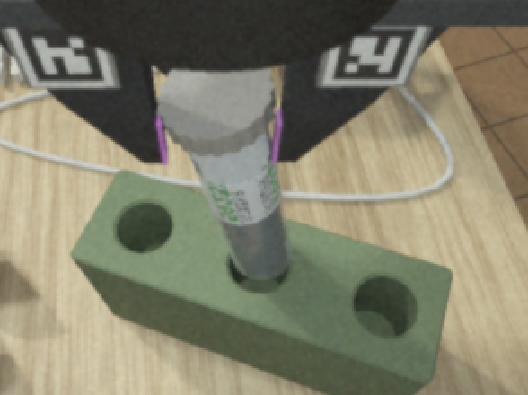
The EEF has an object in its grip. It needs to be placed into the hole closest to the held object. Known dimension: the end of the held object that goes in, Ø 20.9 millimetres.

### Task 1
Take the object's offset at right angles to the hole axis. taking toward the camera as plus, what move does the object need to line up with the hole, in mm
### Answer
+1.4 mm
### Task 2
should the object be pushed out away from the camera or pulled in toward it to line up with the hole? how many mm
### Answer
pulled in toward the camera, 1.4 mm
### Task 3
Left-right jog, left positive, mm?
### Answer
1.3 mm
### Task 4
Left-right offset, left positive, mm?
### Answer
-1.3 mm
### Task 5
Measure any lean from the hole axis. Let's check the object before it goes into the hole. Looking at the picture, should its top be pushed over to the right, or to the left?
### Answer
Right
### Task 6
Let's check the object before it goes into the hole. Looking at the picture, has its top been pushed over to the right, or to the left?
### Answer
Left
